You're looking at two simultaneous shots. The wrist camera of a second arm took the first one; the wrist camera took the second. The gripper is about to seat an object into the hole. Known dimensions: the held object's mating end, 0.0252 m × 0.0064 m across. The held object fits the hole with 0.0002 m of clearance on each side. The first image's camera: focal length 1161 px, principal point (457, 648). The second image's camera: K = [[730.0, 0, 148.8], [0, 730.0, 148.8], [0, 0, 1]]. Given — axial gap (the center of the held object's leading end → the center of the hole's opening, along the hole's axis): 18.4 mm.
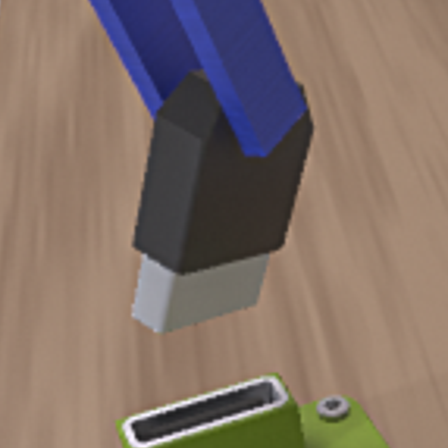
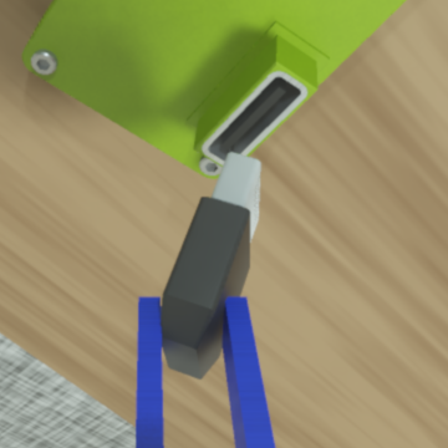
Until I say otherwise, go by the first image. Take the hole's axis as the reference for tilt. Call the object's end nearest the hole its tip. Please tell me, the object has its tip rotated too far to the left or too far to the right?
Too far to the left.

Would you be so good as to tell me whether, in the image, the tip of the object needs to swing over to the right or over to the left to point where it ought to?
It needs to swing 24° over to the right.

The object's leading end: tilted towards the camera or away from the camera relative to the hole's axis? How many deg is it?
Towards, 3 degrees

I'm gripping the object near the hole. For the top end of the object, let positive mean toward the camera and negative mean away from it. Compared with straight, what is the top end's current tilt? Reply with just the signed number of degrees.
-3

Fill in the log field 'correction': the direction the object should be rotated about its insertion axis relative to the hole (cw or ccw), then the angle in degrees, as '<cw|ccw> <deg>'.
cw 34

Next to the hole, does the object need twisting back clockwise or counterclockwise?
clockwise

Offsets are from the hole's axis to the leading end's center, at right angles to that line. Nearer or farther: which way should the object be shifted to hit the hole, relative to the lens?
Nearer

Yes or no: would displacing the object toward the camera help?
Yes
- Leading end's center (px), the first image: (197, 310)
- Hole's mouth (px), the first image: (206, 411)
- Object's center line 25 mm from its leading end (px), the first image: (231, 157)
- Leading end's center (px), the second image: (244, 188)
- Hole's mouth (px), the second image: (252, 121)
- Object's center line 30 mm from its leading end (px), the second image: (193, 326)
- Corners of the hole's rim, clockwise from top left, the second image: (277, 74), (303, 91), (229, 164), (205, 149)
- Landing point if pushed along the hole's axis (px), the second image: (248, 132)
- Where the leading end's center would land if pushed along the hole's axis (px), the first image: (219, 403)

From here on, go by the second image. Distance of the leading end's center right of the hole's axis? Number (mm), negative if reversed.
-0.6

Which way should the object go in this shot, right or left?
It should go right.

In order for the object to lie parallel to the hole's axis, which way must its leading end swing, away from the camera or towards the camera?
Away

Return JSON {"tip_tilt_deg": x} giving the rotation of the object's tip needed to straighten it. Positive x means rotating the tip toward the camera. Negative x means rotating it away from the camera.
{"tip_tilt_deg": -20}
